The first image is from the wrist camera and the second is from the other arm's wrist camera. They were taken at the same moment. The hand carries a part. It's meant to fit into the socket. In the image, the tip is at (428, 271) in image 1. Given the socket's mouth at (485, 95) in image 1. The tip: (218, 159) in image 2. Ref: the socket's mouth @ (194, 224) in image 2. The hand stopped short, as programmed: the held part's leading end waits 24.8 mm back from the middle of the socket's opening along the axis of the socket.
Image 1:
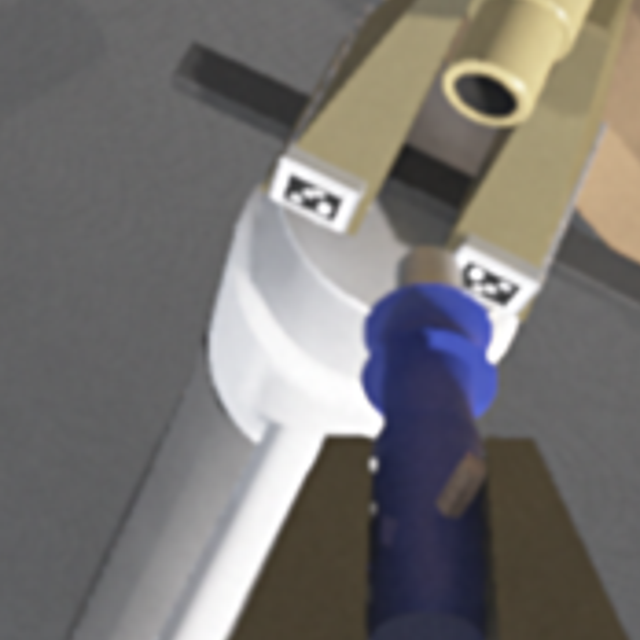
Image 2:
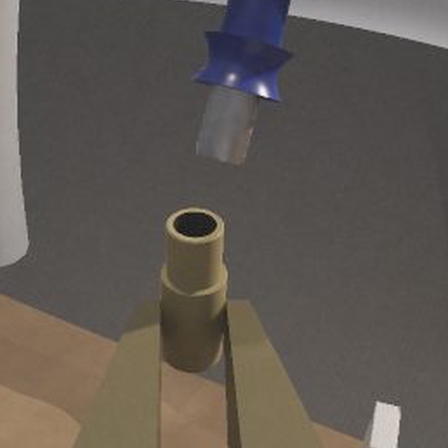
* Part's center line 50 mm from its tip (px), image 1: (427, 530)
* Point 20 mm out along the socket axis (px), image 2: (196, 150)
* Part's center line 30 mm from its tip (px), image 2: (255, 15)
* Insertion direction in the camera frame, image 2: [0.00, 0.70, 0.71]
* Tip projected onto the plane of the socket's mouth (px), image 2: (214, 255)
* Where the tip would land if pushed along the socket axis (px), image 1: (487, 145)
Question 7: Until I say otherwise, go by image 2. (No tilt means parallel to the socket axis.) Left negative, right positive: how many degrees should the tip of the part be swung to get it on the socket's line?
12°
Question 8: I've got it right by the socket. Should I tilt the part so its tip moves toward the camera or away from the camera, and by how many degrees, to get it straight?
Tip away from the camera, 27°
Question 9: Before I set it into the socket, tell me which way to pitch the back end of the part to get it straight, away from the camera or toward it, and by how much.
Toward the camera by 27°
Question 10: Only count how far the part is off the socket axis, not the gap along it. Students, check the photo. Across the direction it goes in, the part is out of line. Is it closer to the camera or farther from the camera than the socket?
Closer
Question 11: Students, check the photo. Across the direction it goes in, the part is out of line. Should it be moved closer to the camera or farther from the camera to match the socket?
Farther
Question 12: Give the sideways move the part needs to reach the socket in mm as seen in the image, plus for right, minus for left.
-5 mm
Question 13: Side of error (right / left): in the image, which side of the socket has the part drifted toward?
Right
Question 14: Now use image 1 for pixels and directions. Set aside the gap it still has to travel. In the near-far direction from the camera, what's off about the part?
It's too far from the camera.
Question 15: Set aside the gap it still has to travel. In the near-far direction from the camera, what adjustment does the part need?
Move it nearer the camera.
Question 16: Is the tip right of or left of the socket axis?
Right
